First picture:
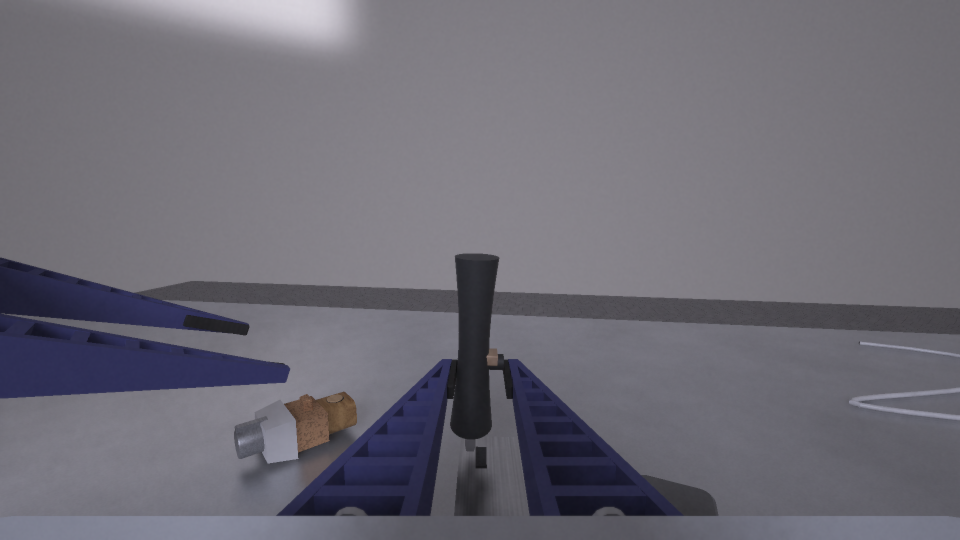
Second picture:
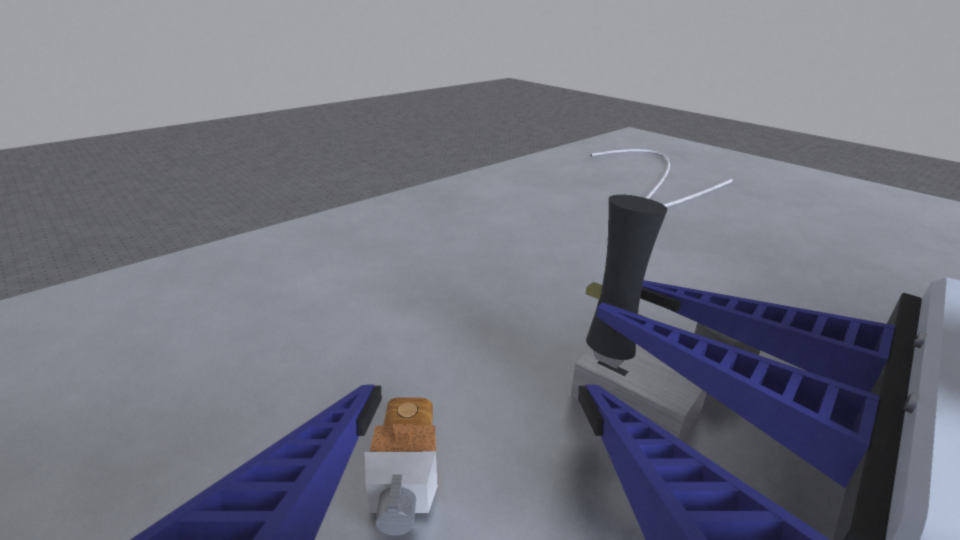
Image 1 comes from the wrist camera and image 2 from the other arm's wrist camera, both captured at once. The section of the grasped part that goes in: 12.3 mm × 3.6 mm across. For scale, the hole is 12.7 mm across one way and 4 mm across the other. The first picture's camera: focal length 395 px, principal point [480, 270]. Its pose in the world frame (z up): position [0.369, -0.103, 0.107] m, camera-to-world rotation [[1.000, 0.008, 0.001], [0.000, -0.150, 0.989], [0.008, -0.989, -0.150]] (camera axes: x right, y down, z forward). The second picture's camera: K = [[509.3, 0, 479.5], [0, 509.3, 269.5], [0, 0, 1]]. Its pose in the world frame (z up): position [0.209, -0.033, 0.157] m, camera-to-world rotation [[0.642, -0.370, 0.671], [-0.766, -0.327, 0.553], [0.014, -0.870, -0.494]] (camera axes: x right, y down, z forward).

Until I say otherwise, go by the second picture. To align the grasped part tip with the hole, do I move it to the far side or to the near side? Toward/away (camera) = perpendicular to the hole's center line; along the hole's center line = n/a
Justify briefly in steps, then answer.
The second picture: leading end at [607, 362], hole at [612, 367]
The first picture: leading end at [470, 443], hole at [481, 457]
Let g be the gap along the axis, d the offset away from the second picture's camera, and s the offset to the right in the second picture
s ≈ -2.4 mm
In the second picture it looks 1.5 mm out along the axis: 0.78 g + 0.62 d = 1.5
In the first picture it looks -3.9 mm across the axis (right is positive): 0.93 d + 0.37 s = -3.9
Solving: g = 4.5 mm, d = -3.2 mm
So: far side

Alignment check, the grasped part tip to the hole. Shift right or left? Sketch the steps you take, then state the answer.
Leading end at [607, 362], hole at [612, 367]
Gap along the axis ≈ 4.5 mm
Pushed straight in, it lands at [605, 370]
Its miss has a component of 6.1 px left
Scale that way ≈ 2.54 px/mm
Offset = 6.1 / 2.54 = 2.4 mm
So: right

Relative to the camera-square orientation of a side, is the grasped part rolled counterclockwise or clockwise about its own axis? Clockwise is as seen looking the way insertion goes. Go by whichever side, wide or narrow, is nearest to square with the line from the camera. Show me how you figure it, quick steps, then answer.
Across its leading end, its midline runs from [597, 357] to [617, 367]
Square to the camera, that would run from [595, 359] to [618, 364]
So it's rolled about 21° clockwise
So: clockwise

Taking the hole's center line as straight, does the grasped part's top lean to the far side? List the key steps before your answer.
If it were straight, the grasped part would be seen about 52° from end-on
It's seen about 53° from end-on
Its top leans 53 - 52 = 1° to the far side, so its leading end points to the near side
So: yes

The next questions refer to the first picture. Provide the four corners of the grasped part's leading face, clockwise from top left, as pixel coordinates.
[467, 436], [474, 436], [473, 451], [466, 451]

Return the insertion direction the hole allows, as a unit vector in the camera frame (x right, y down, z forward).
[-0.01, 0.99, 0.15]

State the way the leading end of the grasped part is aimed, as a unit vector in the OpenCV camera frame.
[-0.04, 0.99, 0.15]

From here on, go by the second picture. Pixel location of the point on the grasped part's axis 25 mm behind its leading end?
[617, 309]

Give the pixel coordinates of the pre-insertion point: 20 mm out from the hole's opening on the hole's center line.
[619, 327]

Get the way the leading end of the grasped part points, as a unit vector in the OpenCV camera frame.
[-0.03, 0.88, 0.47]

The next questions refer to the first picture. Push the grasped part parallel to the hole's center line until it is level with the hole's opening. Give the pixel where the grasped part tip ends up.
[470, 455]

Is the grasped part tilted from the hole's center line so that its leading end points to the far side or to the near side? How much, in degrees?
0°
